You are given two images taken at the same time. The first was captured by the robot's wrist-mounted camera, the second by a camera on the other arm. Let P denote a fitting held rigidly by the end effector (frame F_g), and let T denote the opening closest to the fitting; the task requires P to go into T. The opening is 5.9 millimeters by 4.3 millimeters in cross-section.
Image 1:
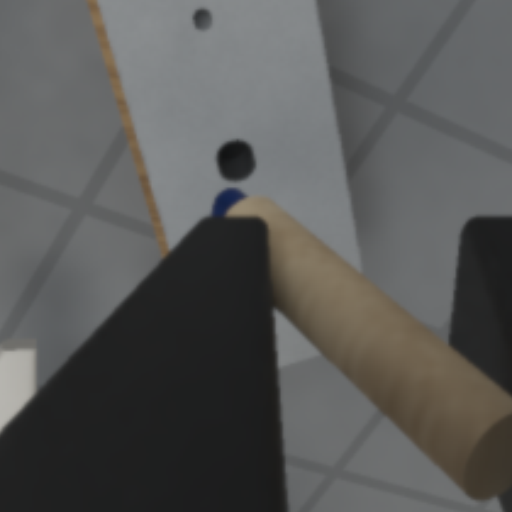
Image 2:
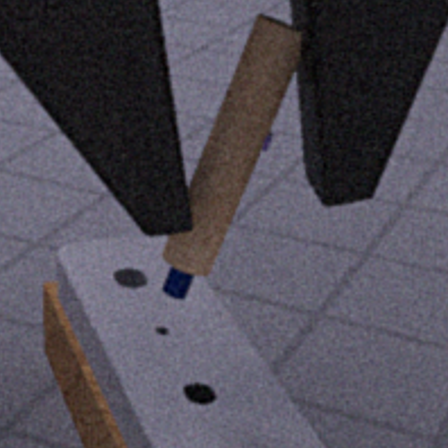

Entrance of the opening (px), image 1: (236, 161)
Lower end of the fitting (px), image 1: (226, 209)
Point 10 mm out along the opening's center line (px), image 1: (253, 207)
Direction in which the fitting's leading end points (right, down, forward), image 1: [-0.50, -0.32, 0.81]
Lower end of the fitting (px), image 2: (174, 292)
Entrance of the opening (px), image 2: (199, 393)
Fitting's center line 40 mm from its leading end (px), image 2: (277, 41)
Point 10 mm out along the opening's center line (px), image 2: (203, 338)
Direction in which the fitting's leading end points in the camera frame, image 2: [-0.35, 0.85, 0.39]
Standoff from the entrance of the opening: 15.7 mm
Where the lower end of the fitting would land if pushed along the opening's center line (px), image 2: (169, 379)
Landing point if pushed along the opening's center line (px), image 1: (201, 135)

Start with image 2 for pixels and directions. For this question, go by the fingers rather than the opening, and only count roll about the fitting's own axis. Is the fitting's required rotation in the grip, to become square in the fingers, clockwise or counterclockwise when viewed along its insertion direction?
Counterclockwise

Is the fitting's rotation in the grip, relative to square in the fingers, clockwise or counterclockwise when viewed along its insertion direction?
Clockwise

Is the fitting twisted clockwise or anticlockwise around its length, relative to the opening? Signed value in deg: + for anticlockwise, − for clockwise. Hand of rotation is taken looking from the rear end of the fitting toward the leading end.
-25

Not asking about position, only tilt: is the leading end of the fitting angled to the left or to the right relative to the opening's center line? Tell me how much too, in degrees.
Left, 18°

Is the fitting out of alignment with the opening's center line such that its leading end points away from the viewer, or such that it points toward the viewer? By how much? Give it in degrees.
Toward, 7°

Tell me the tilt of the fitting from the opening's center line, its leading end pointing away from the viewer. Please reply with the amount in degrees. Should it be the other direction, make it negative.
-7

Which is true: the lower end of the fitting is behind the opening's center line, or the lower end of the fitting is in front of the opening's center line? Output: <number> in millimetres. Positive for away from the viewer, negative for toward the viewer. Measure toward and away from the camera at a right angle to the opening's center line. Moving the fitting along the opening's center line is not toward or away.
3.7

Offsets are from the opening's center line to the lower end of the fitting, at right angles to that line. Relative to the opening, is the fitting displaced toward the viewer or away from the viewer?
Away from the viewer

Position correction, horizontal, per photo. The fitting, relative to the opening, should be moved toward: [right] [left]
Right
